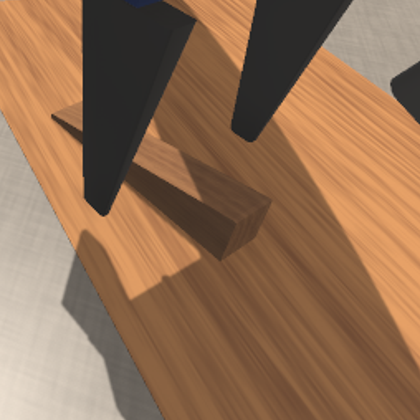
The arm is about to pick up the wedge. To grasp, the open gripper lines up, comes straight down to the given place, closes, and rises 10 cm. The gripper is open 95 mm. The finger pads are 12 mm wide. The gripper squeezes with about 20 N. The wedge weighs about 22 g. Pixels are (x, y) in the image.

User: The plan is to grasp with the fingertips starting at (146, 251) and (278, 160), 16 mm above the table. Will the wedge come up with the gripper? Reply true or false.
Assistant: true
